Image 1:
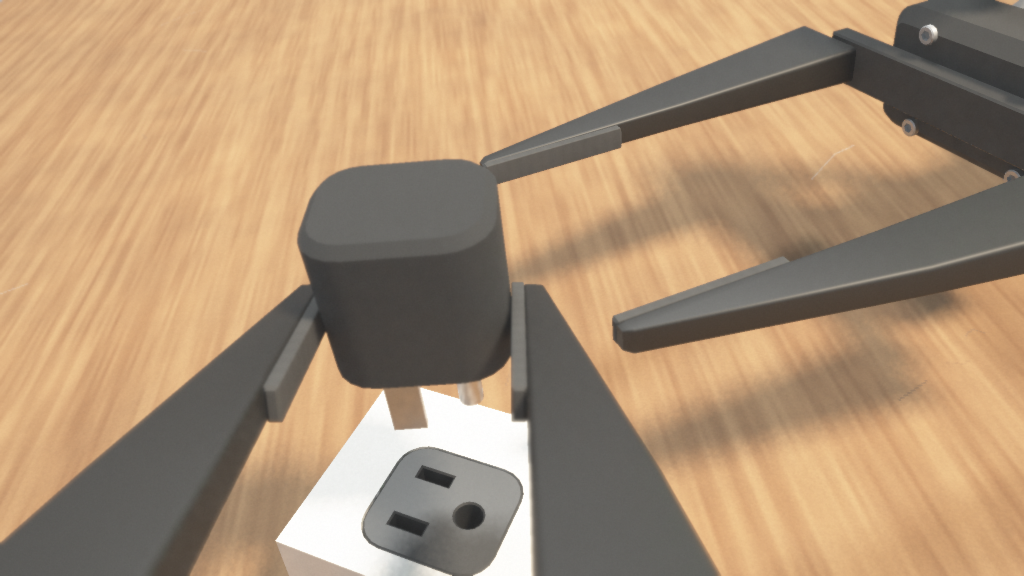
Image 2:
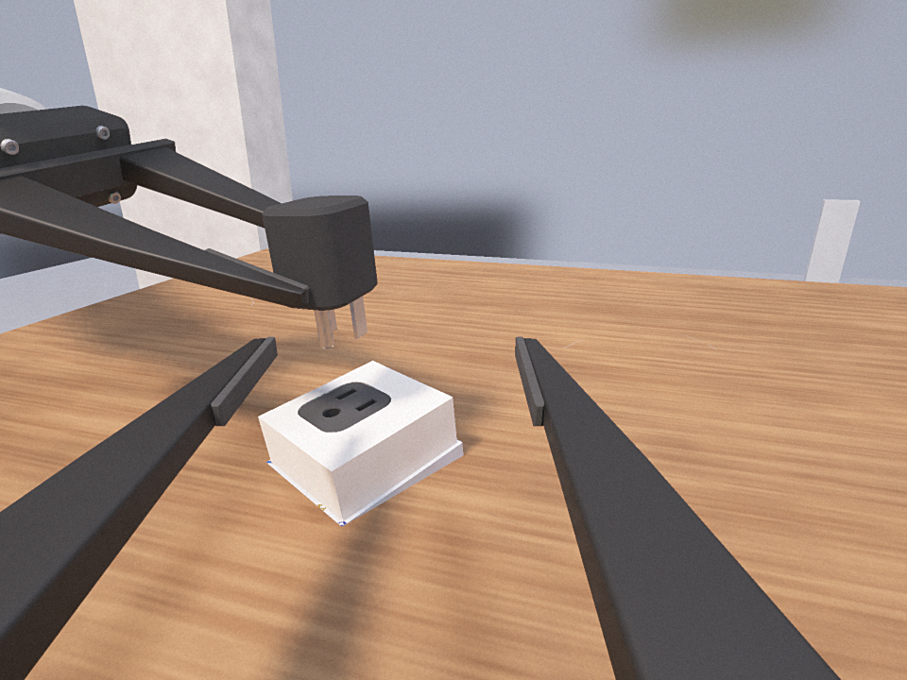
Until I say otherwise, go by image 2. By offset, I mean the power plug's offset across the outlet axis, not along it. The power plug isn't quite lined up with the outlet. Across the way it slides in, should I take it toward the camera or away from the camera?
away
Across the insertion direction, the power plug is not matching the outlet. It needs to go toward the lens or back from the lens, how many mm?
Back from the lens, 4.0 mm.
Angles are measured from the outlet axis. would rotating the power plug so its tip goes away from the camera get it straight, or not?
yes
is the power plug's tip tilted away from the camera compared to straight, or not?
no
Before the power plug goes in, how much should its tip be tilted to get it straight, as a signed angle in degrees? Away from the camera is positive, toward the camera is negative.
+3°
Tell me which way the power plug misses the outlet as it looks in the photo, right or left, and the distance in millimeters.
Right, 2.1 millimeters
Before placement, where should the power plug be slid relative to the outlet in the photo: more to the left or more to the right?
It should be slid more to the left.
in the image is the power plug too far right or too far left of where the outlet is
too far right
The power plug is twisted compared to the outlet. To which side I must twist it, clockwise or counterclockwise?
Clockwise
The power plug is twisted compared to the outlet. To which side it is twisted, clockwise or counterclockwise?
Counterclockwise
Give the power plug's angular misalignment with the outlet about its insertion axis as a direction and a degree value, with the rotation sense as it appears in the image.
anticlockwise 22 deg
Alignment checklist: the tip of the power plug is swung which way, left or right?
left
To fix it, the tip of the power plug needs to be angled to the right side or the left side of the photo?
It needs to be angled to the right side.
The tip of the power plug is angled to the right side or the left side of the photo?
It is angled to the left side.
